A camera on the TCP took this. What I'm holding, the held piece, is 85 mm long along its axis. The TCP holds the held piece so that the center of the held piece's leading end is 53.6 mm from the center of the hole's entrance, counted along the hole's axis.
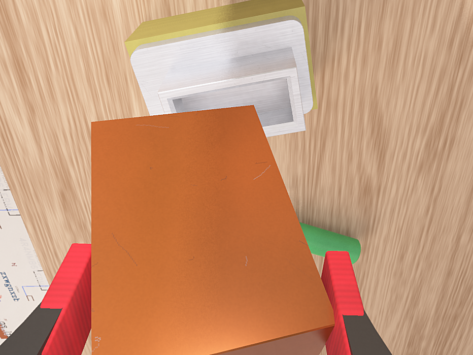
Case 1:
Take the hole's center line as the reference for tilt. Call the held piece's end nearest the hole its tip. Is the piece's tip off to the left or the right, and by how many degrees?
The left, 17.7°
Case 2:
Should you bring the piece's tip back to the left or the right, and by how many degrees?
The right, 17.7°
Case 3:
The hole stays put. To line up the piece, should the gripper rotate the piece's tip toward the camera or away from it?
Rotate the tip 13.1° away from the camera.
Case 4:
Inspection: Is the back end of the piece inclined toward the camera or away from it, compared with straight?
The back end is inclined 13.1° away from the camera.
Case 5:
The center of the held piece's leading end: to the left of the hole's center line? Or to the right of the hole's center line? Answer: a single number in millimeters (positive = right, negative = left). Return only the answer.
-22.1
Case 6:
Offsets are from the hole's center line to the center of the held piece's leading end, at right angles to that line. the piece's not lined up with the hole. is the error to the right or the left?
to the left
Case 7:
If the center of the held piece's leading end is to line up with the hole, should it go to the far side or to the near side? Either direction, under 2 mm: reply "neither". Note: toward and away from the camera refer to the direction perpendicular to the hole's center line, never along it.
Far side
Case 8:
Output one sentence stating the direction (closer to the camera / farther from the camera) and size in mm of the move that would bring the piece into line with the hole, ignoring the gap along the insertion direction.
Move it 11.2 mm farther from the camera.
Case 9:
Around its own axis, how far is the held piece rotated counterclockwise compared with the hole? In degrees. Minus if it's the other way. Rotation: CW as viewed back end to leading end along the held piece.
-13.8
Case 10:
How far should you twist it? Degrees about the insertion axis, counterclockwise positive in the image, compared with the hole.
+13.8
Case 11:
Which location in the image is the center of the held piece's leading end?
[177, 135]
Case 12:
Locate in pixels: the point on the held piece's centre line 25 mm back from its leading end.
[187, 185]
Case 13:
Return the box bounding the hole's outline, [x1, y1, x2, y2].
[171, 80, 294, 142]
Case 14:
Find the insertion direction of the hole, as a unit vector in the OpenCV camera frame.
[-0.01, -0.53, 0.85]
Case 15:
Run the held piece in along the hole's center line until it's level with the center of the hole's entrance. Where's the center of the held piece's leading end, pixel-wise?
[194, 83]
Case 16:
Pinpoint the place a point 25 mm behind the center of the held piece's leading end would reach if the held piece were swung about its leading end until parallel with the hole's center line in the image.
[166, 171]
